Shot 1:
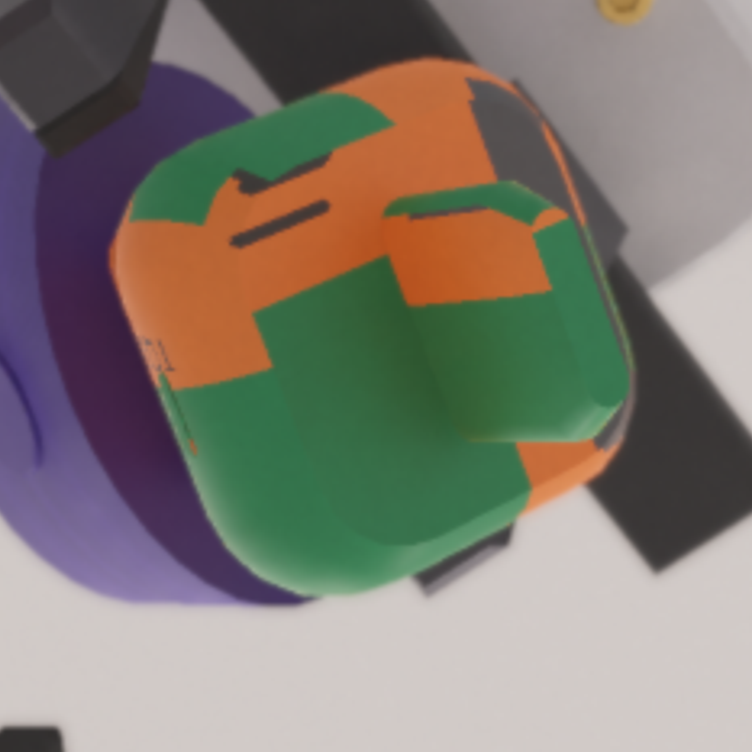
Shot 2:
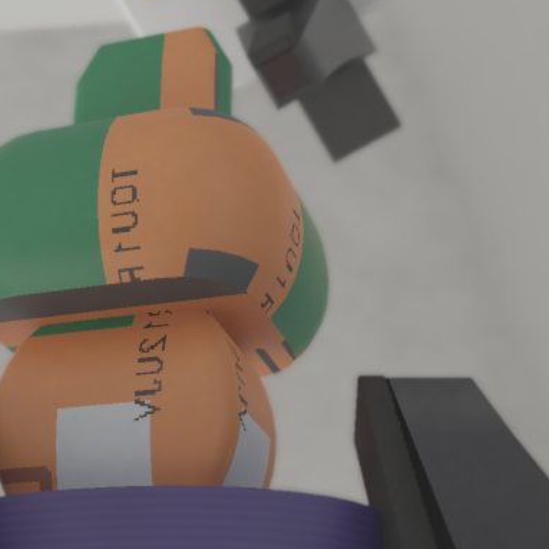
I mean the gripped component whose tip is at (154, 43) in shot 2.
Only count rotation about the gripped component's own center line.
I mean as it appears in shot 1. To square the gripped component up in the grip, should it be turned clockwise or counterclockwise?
counterclockwise

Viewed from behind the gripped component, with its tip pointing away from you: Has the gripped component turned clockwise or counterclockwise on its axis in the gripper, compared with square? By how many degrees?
counterclockwise, 20°

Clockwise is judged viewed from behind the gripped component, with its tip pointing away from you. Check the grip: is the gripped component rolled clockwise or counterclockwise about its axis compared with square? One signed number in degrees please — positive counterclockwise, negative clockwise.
+20

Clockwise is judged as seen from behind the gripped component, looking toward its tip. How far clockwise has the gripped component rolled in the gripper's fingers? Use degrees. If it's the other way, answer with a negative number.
-20
